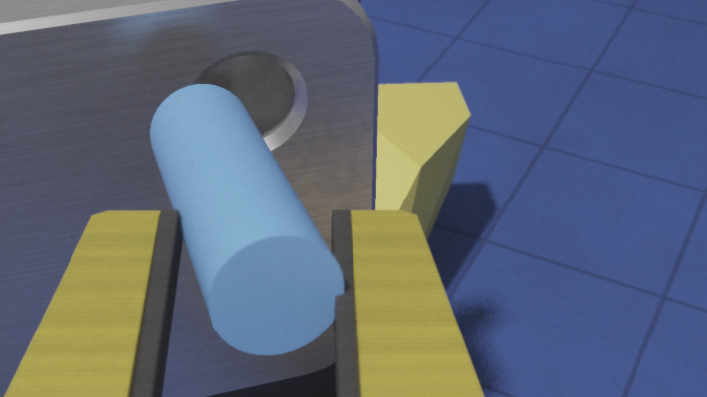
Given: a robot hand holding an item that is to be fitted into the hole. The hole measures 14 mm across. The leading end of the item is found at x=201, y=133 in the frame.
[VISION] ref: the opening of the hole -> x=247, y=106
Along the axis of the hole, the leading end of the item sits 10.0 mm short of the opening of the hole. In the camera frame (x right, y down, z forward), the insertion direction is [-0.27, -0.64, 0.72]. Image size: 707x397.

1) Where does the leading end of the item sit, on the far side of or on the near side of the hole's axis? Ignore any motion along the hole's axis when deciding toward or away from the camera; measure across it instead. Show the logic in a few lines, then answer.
Leading end at x=201, y=133, hole at x=247, y=106
Gap along the axis ≈ 10.0 mm
Pushed straight in, it lands at x=187, y=90
Its miss has a component of 35.0 px to the near side
Scale that way ≈ 6.38 px/mm
Offset = 35.0 / 6.38 = 5.5 mm
=> Near side
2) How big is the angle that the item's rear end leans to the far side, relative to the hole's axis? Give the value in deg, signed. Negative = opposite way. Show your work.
If it were straight, the item would be seen about 35° from end-on
It's seen about 24° from end-on
Its rear end leans 35 - 24 = 11° to the near side, so its leading end points to the far side
=> -11
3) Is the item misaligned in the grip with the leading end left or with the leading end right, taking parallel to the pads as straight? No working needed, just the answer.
Left
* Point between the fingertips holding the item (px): x=256, y=224
